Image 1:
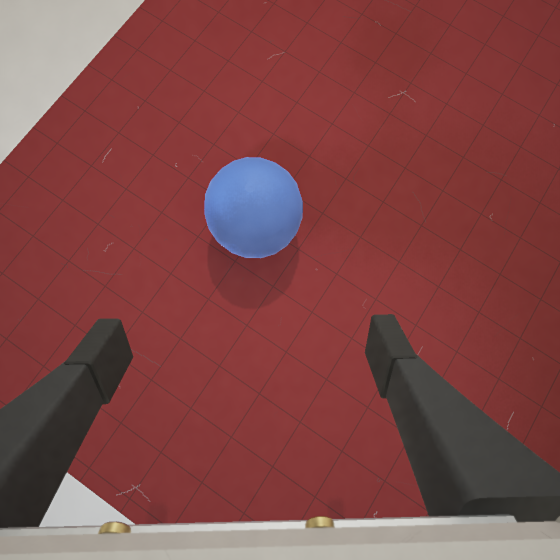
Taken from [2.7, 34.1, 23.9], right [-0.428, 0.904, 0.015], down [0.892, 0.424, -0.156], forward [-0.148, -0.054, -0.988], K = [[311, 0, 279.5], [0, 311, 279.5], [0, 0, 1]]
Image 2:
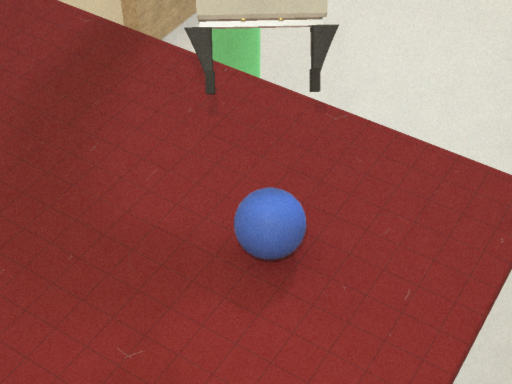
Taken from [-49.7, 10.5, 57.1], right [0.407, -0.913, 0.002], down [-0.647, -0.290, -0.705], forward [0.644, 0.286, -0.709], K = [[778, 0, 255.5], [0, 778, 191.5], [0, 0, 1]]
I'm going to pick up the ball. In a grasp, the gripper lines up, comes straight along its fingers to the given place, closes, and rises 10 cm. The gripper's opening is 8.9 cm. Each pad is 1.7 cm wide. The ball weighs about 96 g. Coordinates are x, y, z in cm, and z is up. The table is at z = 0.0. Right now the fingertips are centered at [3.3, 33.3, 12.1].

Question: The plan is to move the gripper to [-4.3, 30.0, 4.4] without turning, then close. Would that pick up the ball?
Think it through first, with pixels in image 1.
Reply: Open fingertips: [197, 207] and [332, 206]
Their height above the table: 4.4 cm
Way in: clear.
The fingers overlap it by 2.5 cm from their tips.
Width at the pads: 6.3 cm
Once gripped, the pads press on it about 15° from head-on.
Weight: about 96 g
Center of mass: [254, 209]
The pads can hold that.
Answer: Yes.
